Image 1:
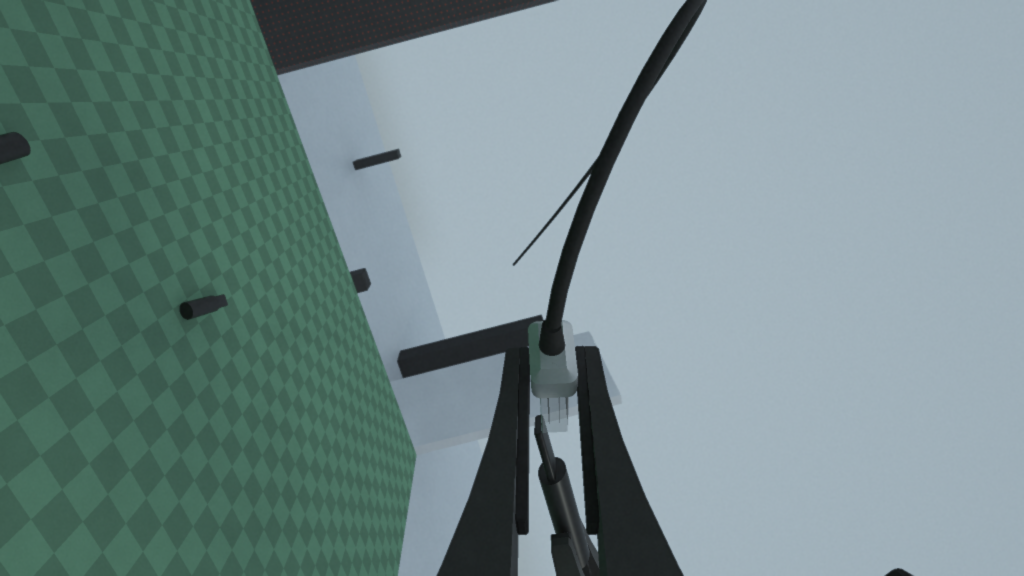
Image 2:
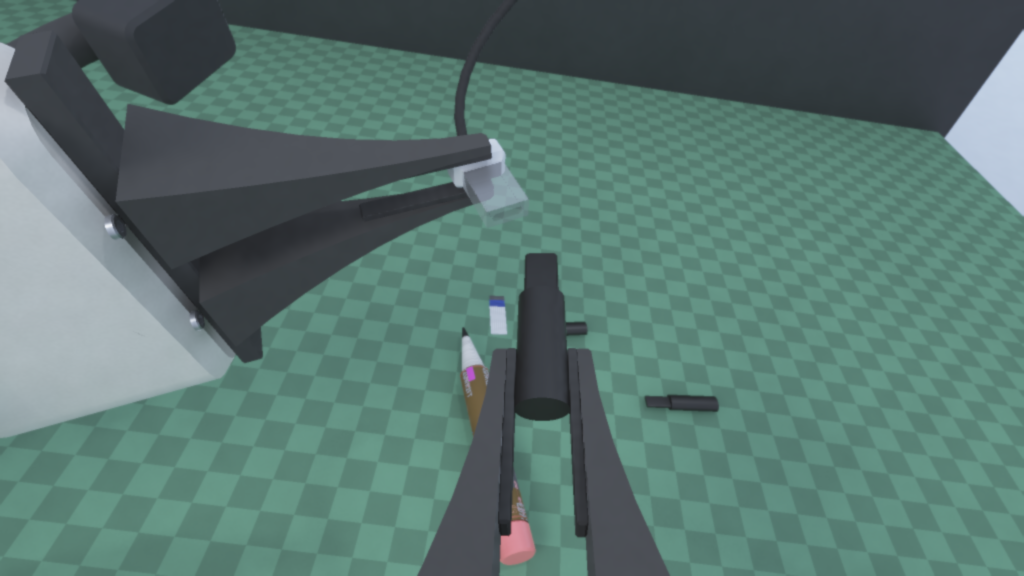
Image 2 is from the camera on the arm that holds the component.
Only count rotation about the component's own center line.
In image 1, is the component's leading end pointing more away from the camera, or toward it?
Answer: toward

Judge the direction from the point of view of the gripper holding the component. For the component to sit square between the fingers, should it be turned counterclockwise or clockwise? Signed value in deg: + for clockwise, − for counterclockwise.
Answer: 0
